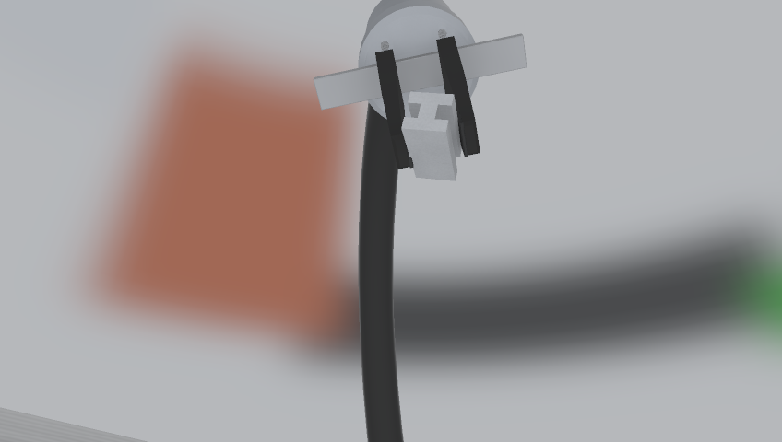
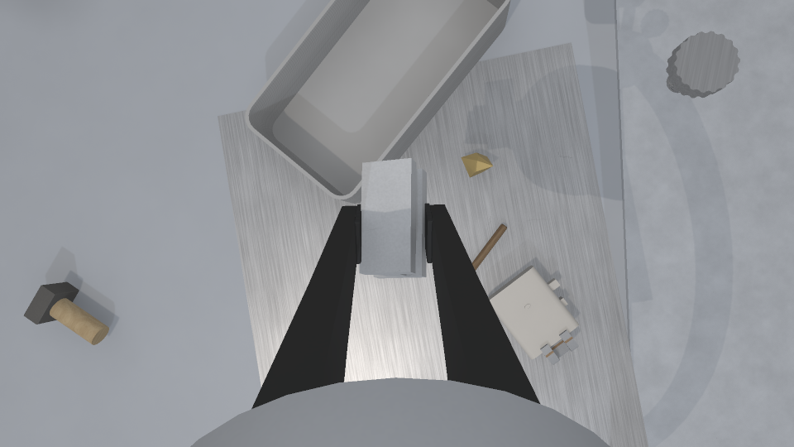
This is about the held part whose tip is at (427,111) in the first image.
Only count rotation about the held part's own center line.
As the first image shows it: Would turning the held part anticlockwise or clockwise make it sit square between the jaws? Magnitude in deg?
anticlockwise, 20°
